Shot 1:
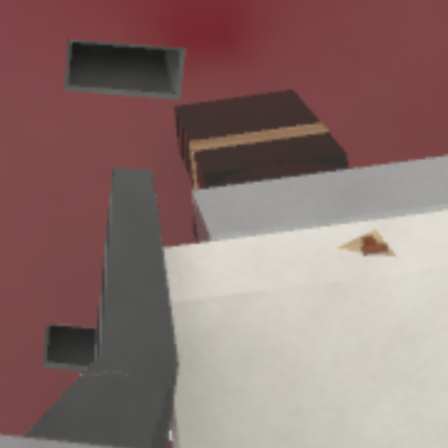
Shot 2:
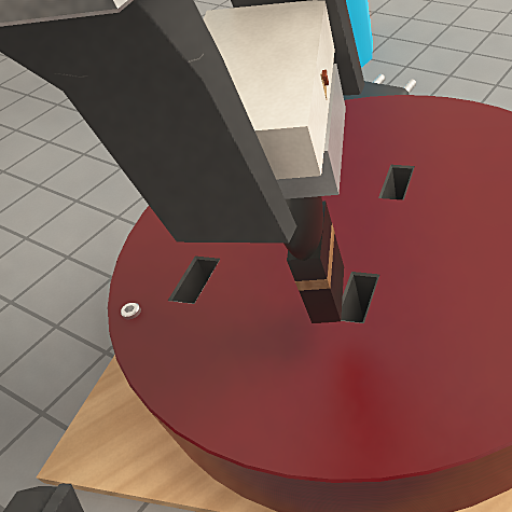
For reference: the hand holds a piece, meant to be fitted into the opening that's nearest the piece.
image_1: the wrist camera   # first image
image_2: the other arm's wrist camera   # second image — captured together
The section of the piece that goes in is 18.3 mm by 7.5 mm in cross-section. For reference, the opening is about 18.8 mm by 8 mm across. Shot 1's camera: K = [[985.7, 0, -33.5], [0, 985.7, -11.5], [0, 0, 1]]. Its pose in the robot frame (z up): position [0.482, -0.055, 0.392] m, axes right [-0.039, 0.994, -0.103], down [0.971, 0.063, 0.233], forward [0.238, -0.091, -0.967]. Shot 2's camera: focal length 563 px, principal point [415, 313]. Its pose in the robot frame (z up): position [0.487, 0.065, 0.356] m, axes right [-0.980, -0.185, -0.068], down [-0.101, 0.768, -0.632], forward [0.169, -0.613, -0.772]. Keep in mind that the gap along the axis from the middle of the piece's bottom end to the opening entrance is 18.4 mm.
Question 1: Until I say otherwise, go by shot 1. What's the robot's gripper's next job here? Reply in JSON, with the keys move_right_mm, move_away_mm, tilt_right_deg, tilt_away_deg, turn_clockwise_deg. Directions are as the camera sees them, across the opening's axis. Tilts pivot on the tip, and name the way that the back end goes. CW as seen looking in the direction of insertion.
{"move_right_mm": -14.7, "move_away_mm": -6.6, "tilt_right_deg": -3, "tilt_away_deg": -1, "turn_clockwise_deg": 13}
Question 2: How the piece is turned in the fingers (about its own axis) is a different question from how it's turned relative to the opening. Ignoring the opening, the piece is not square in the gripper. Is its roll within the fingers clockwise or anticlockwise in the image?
Anticlockwise
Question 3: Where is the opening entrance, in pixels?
[124, 69]
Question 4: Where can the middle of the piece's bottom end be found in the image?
[234, 119]
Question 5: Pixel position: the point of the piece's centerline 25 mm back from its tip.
[277, 189]
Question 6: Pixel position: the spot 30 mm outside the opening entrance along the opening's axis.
[134, 134]
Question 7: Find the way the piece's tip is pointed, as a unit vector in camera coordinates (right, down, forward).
[0.04, -0.24, 0.97]
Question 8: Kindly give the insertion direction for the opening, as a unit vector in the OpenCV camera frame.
[0.10, -0.23, 0.97]
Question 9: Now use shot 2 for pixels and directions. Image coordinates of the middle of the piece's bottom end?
[329, 296]
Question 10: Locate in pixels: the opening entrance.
[357, 296]
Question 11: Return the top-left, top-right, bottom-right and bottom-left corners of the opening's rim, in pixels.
[353, 273], [377, 275], [362, 321], [336, 318]
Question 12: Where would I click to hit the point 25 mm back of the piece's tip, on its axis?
[307, 230]
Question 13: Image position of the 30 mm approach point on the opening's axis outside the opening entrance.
[341, 223]
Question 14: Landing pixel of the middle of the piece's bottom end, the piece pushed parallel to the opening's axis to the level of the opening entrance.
[340, 337]
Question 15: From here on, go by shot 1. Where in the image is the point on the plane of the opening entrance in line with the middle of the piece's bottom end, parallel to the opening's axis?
[217, 81]
